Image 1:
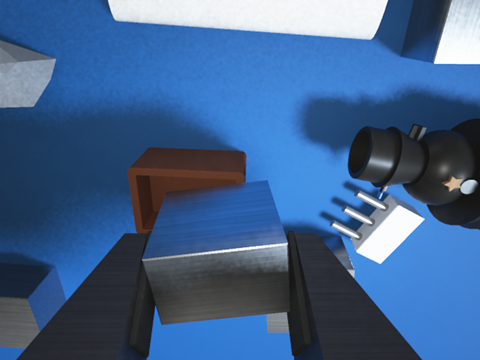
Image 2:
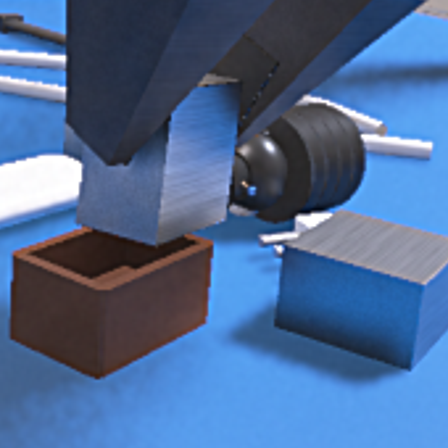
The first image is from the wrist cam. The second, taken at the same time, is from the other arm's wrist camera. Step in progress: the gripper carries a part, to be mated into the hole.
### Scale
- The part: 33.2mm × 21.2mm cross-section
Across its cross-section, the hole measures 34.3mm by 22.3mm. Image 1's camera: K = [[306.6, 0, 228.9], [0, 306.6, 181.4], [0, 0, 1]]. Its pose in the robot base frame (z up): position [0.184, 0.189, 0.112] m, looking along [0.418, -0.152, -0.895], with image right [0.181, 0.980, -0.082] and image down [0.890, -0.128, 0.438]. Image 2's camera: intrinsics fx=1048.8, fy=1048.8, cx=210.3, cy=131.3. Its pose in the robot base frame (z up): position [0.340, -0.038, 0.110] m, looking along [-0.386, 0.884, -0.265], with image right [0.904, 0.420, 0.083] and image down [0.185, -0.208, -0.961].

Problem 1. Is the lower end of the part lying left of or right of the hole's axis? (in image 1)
Right

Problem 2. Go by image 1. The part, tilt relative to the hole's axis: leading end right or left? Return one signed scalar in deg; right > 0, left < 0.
-5

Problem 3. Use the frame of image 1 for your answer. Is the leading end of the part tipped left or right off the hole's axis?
Left

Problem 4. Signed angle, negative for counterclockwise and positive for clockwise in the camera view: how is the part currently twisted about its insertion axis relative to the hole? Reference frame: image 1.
-8°

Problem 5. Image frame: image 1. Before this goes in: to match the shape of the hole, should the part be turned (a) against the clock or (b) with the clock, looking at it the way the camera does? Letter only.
b

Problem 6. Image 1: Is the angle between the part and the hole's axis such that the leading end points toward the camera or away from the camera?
Away

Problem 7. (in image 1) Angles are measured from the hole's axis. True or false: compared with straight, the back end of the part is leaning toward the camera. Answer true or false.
true

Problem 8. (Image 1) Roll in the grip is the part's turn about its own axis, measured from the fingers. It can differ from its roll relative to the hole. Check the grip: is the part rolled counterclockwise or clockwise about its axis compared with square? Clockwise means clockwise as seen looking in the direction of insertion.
Counterclockwise
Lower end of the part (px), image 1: [220, 213]
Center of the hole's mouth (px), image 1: [186, 205]
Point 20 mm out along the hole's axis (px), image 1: [172, 240]
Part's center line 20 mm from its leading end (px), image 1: [220, 249]
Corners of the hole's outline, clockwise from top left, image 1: [135, 175], [236, 179], [234, 234], [142, 229]
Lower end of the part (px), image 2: [153, 222]
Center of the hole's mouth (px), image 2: [116, 247]
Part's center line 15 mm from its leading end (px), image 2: [160, 160]
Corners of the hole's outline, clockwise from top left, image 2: [26, 253], [128, 217], [201, 242], [102, 284]
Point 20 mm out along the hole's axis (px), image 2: [121, 163]
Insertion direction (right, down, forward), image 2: [-0.08, 0.96, 0.27]
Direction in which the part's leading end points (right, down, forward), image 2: [-0.12, 0.98, 0.17]
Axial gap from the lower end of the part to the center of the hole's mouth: 3.0 mm
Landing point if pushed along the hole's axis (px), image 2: [152, 234]
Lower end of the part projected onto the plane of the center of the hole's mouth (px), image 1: [221, 208]

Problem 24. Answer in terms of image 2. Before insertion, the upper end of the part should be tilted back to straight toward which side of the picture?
Left

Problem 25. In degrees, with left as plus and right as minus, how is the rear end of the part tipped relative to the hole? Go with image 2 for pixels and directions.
-3°

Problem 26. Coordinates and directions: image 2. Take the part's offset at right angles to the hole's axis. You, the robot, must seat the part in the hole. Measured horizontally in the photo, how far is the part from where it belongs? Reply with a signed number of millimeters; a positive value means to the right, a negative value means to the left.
+8.0 mm

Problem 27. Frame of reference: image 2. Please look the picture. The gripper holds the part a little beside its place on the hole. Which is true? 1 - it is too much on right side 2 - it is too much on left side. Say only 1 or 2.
1
